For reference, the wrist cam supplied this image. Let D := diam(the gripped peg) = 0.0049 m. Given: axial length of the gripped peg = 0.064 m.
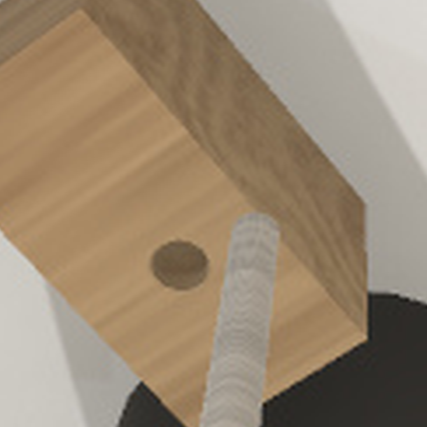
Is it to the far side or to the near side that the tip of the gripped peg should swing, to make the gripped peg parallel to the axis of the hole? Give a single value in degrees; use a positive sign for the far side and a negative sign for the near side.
-1.9

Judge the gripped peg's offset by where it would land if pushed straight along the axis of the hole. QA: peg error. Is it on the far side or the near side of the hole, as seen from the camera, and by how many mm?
Near side, 5.6 mm

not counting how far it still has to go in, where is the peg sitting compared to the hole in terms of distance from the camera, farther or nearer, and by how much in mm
nearer, 5.6 mm

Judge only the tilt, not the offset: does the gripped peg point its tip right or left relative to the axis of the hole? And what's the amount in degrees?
Right, 0.4 degrees
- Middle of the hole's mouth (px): [180, 267]
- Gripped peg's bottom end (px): [255, 233]
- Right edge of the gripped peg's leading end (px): [278, 237]
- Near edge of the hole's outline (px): [183, 243]
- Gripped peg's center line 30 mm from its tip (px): [233, 398]
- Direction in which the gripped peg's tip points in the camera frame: [0.00, -0.38, 0.93]
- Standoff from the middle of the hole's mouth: 0.2 mm
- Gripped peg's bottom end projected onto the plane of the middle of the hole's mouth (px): [255, 232]
